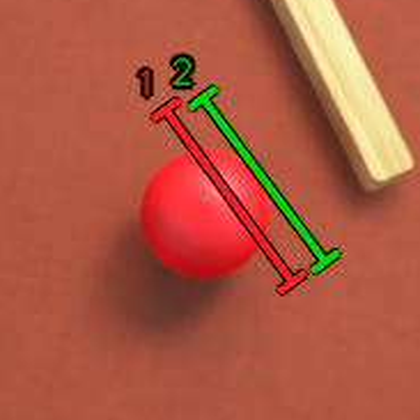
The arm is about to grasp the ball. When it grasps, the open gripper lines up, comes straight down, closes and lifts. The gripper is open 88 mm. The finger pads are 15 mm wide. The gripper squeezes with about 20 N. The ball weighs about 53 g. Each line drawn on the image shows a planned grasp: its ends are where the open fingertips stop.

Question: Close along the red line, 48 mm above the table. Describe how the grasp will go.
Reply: It slips out of the fingers as they lift.
